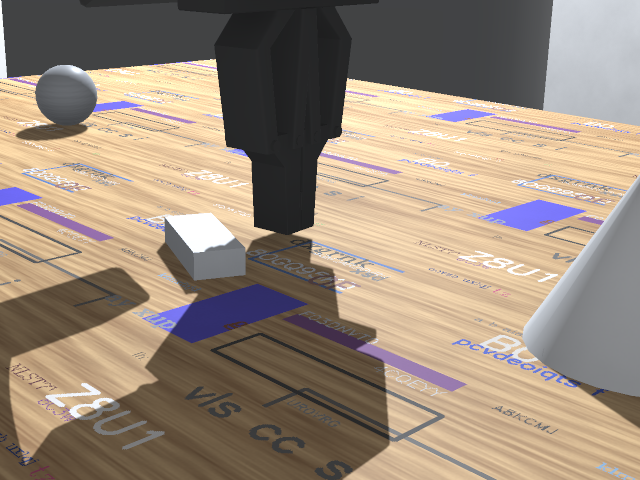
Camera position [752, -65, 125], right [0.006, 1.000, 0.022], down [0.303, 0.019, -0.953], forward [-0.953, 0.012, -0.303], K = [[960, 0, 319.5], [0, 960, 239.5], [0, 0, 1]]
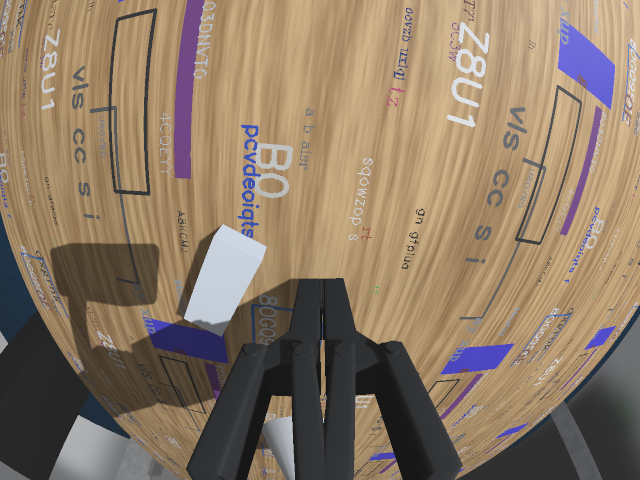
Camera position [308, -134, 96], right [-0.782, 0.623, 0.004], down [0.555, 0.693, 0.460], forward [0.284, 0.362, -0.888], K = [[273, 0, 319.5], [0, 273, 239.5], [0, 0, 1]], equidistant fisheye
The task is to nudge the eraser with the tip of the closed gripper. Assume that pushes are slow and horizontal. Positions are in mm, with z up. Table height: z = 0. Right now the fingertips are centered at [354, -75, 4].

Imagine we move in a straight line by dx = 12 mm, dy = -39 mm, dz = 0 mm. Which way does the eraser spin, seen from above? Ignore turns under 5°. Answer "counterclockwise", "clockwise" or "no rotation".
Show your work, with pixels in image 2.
The push goes from [321, 296] to [237, 249].
In image 2, it goes mostly left.
The center of mass is at [220, 286].
The push's line passes above the center of mass.
Pushing left, above the center of mass, turns it counterclockwise.
Answer: counterclockwise
